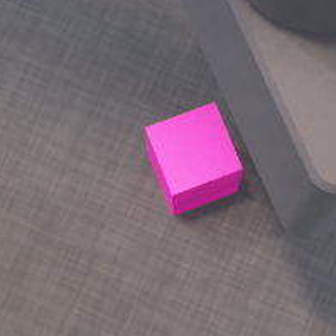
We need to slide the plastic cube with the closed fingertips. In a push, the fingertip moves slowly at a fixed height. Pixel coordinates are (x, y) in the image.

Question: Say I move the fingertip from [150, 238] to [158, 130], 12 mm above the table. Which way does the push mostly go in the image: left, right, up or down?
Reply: up

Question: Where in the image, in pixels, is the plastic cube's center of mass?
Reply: [193, 161]

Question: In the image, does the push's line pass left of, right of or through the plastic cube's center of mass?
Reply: Left of it

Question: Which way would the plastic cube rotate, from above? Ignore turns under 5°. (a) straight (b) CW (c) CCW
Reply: b
